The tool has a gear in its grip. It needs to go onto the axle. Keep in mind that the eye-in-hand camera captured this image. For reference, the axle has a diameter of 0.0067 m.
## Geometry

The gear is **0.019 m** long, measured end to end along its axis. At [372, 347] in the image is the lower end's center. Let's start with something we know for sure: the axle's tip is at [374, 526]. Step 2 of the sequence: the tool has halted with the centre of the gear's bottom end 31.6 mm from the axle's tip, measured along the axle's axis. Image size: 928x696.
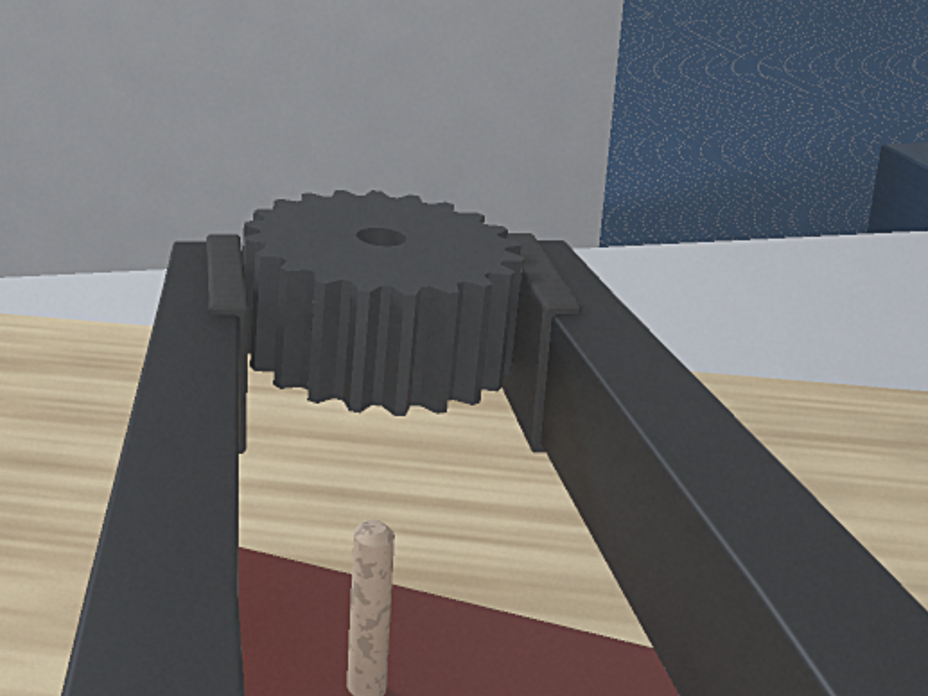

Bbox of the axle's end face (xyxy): [363, 519, 385, 533]
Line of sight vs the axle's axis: 55°
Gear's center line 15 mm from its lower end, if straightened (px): [376, 260]
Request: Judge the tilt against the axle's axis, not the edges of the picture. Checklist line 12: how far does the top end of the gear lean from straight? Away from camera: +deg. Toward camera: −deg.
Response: 2°
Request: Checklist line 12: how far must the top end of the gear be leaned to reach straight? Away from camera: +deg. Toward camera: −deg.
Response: -2°
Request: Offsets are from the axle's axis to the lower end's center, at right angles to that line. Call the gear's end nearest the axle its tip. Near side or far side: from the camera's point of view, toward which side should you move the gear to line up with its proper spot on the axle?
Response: Near side
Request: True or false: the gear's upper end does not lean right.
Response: false
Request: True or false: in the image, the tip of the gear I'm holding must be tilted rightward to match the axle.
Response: True
